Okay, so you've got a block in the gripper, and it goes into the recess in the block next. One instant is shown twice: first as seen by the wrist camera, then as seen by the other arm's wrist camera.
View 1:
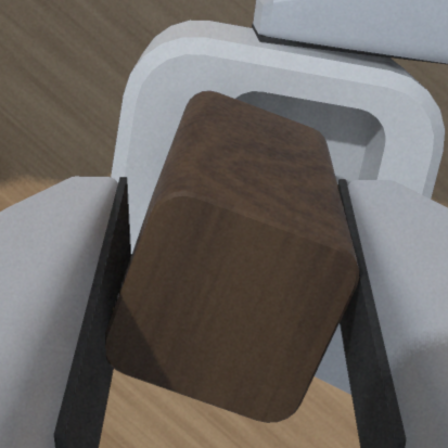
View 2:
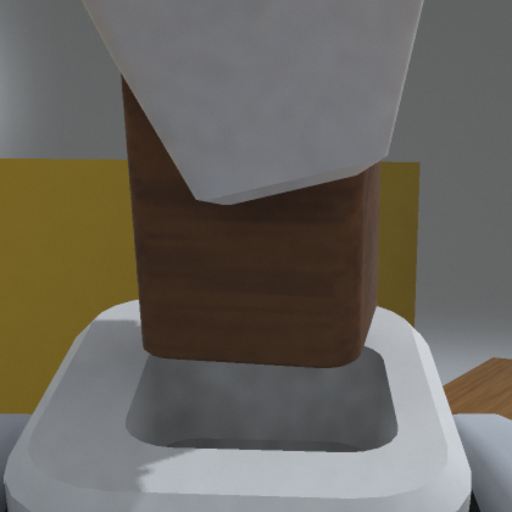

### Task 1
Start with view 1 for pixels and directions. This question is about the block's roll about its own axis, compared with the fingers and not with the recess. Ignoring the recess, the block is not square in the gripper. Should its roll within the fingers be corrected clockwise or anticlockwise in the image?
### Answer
Anticlockwise
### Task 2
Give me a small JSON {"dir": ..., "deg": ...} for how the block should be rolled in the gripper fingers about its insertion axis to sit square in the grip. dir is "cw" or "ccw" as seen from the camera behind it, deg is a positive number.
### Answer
{"dir": "ccw", "deg": 20.2}
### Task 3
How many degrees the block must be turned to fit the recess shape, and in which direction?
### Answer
10.6° counterclockwise
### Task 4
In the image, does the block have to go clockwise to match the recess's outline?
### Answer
No.
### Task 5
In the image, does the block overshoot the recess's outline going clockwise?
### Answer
Yes.
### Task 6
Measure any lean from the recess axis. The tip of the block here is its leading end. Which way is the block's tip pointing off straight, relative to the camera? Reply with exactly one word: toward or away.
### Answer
toward
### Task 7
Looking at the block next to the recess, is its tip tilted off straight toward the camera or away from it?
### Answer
Its tip is tilted off toward the camera.
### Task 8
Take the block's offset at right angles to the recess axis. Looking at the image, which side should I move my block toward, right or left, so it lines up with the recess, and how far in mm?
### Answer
Right, 6.4 mm
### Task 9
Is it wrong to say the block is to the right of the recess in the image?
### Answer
Yes
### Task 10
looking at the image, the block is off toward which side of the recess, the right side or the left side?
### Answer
the left side
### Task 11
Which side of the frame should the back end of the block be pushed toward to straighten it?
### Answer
Right
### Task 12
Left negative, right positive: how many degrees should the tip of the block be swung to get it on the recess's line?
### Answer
-2.2°
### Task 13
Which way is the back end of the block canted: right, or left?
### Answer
It's canted left.
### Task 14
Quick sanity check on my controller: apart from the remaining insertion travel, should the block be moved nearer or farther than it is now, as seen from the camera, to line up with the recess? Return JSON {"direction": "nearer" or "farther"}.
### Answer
{"direction": "farther"}
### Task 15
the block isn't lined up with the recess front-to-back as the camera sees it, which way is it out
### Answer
forward, toward the camera
